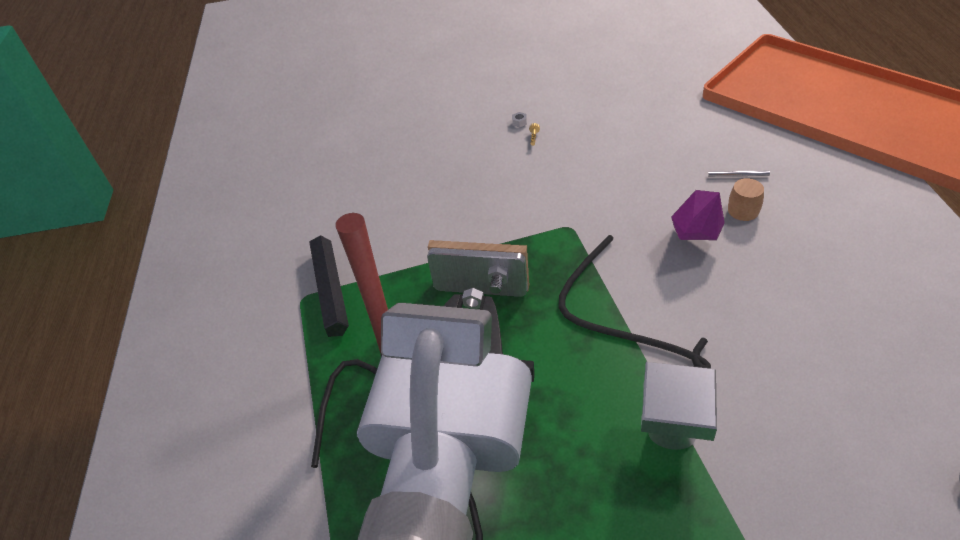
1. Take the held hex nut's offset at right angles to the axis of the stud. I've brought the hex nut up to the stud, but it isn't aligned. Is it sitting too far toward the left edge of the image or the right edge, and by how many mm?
The left edge, 12.9 mm

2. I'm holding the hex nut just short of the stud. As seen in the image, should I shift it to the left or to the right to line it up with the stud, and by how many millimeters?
To the right, 12.9 mm

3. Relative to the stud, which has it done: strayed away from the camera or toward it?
away

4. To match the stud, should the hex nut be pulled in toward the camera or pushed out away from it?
Pulled in
